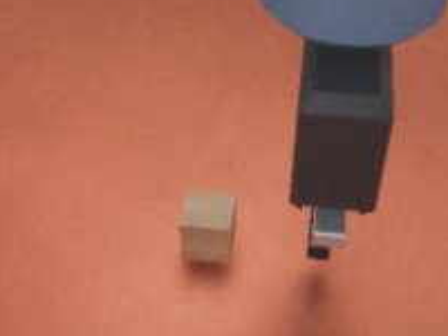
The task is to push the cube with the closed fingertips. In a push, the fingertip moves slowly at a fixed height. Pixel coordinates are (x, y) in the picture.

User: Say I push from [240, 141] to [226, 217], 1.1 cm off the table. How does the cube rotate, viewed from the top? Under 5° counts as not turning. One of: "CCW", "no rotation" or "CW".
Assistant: CW
